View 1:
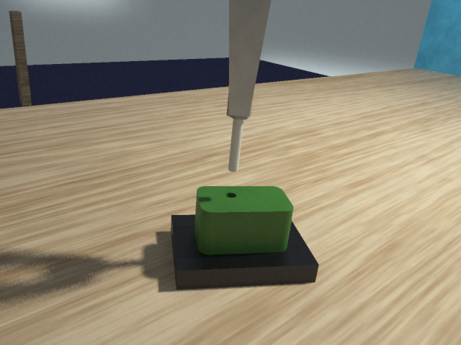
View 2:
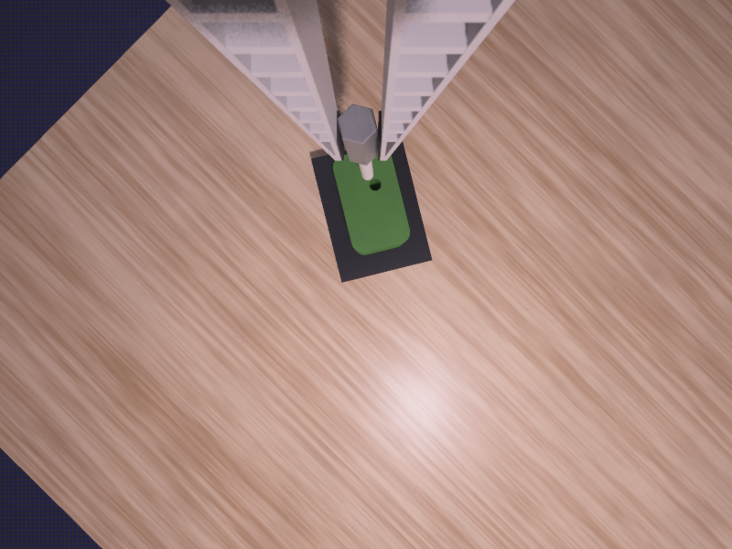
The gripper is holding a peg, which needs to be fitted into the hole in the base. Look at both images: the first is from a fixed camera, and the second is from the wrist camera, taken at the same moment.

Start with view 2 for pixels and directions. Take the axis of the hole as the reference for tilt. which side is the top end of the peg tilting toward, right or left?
left
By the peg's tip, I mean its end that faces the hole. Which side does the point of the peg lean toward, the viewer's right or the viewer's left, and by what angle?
The viewer's right, 3°
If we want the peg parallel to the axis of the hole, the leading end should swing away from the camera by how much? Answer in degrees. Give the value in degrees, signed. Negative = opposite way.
0
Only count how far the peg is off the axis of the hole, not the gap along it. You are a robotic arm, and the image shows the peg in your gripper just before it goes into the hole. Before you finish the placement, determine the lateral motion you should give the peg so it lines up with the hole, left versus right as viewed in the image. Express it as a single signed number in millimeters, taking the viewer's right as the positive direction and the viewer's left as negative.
+5 mm
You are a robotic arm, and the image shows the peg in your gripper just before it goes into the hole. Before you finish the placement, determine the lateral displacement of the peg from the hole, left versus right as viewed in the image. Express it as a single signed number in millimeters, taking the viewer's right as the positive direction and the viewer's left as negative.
-5 mm
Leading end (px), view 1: [233, 169]
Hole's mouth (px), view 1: [230, 195]
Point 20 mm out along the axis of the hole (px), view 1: [233, 173]
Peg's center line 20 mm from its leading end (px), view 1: [235, 146]
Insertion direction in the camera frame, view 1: [-0.09, 0.91, 0.40]
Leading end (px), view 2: [367, 174]
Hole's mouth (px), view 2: [375, 184]
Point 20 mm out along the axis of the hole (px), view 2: [375, 177]
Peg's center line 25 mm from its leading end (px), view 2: [365, 161]
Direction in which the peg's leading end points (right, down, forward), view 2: [0.05, -0.01, 1.00]
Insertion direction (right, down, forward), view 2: [0.00, 0.00, 1.00]
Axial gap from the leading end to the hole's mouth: 25 mm
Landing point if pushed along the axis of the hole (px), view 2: [368, 184]
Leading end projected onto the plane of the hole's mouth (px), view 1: [230, 198]
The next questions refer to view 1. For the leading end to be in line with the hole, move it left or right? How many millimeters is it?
0 mm
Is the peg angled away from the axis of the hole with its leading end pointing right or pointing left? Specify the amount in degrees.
0°
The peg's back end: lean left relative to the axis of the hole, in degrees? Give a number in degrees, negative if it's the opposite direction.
0
